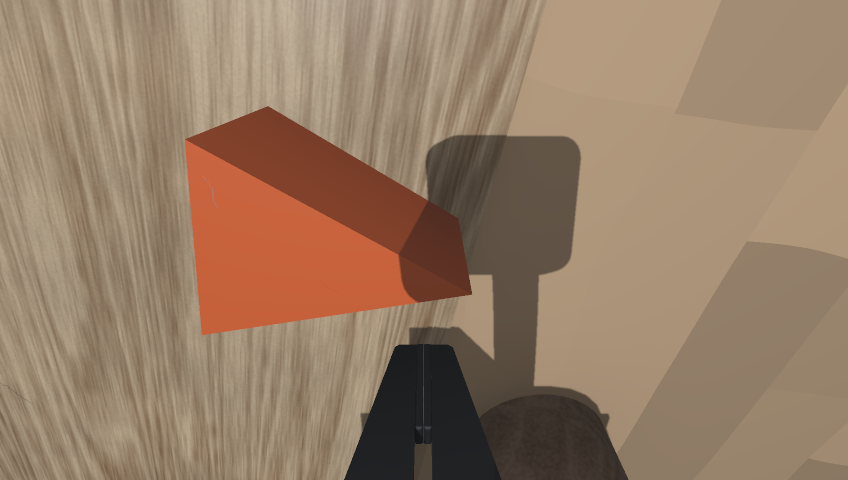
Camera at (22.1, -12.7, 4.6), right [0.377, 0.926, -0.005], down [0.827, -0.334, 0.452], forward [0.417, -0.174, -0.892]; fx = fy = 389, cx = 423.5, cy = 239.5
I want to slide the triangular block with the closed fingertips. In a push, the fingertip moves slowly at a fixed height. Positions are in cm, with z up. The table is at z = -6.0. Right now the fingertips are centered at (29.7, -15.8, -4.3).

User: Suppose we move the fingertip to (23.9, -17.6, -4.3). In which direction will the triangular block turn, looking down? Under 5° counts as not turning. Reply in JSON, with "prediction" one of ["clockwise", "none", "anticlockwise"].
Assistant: {"prediction": "clockwise"}
